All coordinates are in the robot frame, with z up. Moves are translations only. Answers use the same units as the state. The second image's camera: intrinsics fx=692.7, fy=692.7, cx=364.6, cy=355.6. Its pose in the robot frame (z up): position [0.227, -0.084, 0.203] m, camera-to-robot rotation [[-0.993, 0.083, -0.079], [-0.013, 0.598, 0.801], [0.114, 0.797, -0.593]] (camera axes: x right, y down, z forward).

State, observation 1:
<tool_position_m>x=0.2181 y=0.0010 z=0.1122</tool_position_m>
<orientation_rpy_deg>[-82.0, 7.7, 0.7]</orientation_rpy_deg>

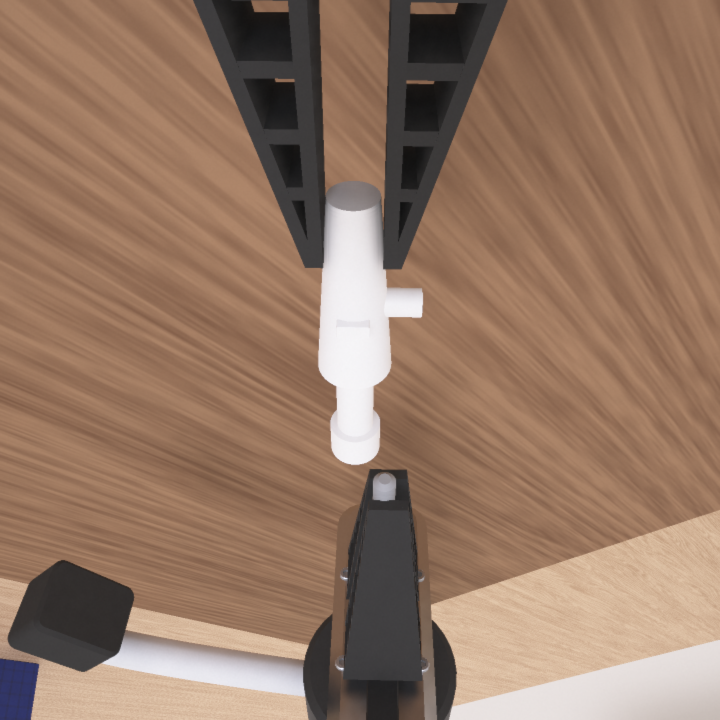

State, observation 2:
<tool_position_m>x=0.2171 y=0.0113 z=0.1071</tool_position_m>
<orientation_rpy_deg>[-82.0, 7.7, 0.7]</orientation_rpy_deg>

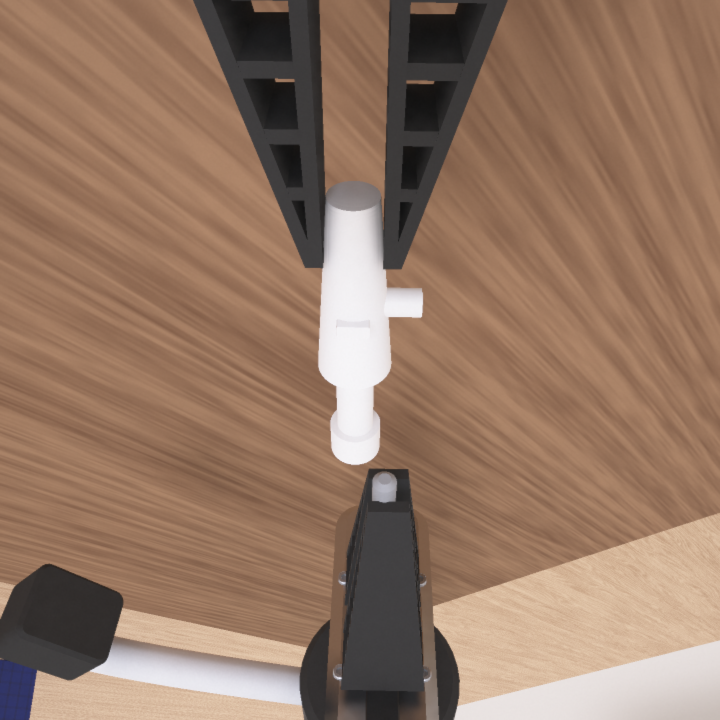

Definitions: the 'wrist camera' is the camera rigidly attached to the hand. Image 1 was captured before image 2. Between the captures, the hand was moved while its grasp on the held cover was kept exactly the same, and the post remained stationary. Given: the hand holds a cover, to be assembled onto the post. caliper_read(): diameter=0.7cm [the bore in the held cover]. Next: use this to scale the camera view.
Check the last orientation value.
[-82.0, 7.7, 0.7]

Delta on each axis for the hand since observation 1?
x=-0.0010 y=0.0103 z=-0.0051

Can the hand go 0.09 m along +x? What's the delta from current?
x=0.0900 y=0.0000 z=0.0000
